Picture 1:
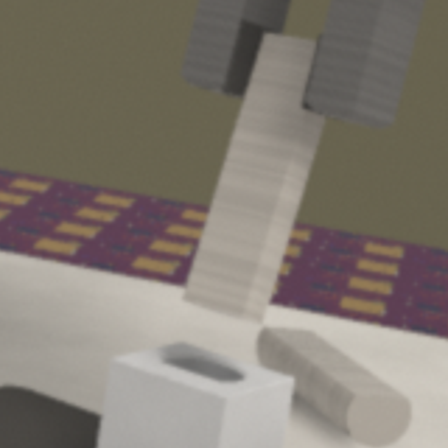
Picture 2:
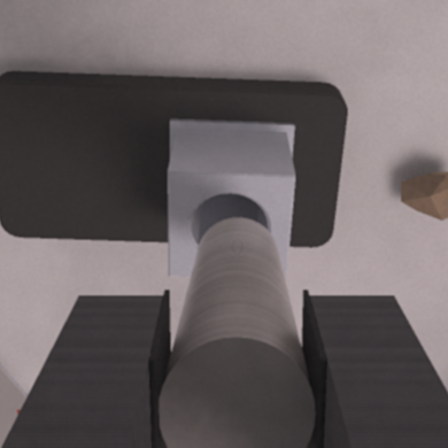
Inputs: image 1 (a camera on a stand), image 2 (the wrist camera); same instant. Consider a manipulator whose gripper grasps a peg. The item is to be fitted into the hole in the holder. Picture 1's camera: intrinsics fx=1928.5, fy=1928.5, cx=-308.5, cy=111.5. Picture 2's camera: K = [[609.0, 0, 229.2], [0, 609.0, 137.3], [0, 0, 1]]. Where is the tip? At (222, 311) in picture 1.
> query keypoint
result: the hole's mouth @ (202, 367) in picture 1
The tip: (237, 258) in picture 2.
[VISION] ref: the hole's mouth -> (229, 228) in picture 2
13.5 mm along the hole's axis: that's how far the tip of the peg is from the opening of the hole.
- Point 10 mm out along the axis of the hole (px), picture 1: (209, 324)
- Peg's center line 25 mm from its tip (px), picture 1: (254, 204)
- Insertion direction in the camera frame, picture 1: [-0.11, 0.98, 0.17]
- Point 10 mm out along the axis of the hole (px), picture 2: (229, 252)
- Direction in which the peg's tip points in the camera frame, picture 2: [0.02, -0.08, 1.00]
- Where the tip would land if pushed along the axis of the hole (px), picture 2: (237, 225)
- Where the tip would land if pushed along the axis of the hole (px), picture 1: (212, 369)
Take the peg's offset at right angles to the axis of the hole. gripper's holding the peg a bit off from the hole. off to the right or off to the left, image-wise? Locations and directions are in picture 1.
to the right
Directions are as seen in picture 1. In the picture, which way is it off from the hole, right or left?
right
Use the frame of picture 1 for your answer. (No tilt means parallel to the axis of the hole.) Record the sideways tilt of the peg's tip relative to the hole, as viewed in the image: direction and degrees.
Left, 8°
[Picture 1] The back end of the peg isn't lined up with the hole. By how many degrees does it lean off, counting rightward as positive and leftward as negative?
+8°
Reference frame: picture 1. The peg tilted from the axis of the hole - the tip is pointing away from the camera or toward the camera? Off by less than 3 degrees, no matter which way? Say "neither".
Toward
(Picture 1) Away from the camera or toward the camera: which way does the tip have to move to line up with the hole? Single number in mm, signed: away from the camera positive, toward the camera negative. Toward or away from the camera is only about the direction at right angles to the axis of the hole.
0
